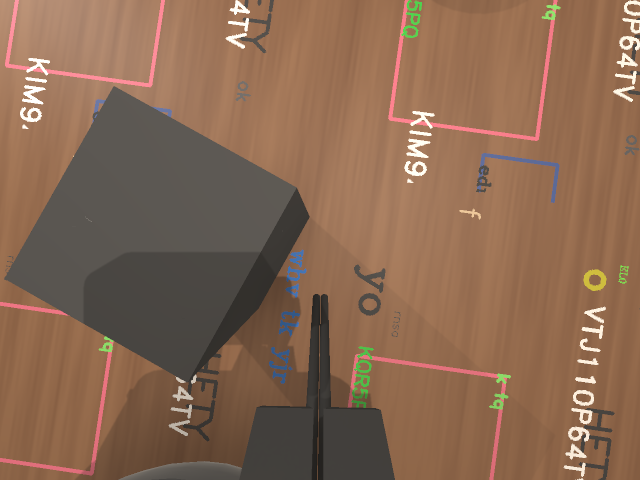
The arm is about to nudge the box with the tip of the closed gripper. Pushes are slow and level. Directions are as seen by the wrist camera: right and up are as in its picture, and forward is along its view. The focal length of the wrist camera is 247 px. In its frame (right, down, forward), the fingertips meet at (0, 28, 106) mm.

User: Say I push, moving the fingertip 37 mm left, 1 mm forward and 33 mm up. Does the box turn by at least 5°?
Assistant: Yes

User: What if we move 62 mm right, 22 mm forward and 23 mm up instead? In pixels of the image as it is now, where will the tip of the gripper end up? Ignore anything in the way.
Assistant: (440, 250)

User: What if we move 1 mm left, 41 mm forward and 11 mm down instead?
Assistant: (318, 305)

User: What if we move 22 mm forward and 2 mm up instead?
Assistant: (320, 290)

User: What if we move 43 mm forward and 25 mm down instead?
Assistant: (320, 328)

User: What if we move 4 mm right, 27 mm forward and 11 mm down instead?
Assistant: (327, 313)

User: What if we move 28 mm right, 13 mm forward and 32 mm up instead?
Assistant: (378, 232)
